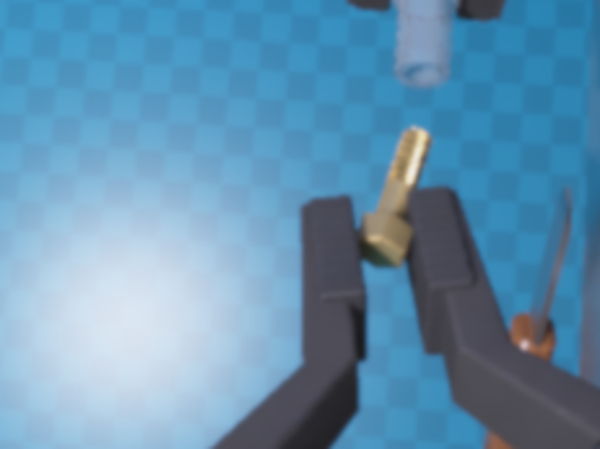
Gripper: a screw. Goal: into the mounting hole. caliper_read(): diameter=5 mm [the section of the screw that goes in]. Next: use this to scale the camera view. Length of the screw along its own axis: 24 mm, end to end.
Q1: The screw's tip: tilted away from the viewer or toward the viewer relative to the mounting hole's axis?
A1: Away
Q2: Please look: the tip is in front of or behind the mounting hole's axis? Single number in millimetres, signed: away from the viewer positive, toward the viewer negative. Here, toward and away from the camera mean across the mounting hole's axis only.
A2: 0.1
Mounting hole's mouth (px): (421, 75)
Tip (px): (417, 137)
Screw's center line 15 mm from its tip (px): (393, 209)
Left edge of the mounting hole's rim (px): (404, 74)
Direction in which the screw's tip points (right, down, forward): [0.32, -0.74, 0.59]
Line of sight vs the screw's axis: 51°
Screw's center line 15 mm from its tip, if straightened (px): (412, 223)
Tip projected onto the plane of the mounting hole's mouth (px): (421, 75)
